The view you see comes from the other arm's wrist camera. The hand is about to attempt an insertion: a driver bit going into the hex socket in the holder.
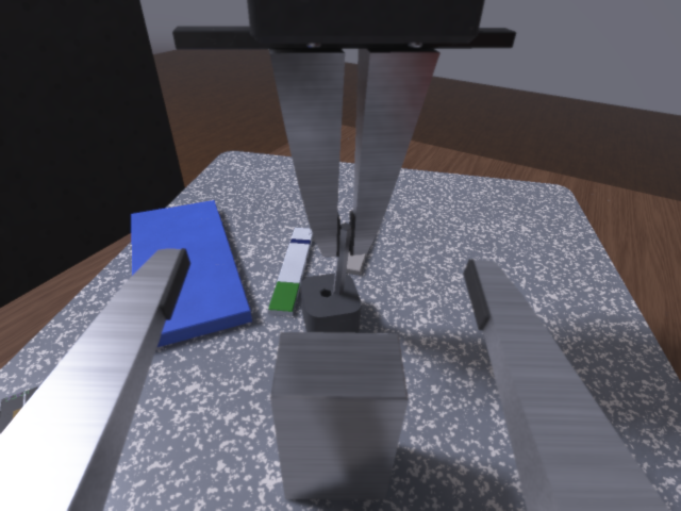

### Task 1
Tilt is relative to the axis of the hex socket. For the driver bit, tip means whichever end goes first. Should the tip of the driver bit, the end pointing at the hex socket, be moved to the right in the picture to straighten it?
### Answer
Yes
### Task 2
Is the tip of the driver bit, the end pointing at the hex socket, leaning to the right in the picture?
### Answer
No
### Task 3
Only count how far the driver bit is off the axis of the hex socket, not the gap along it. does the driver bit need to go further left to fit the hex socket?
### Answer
yes
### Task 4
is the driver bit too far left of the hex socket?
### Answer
no
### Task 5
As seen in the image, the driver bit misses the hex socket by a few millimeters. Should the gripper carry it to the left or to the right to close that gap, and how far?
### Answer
To the left, 7.2 mm
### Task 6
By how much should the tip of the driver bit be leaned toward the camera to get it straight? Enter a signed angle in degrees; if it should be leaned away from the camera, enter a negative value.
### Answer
9°
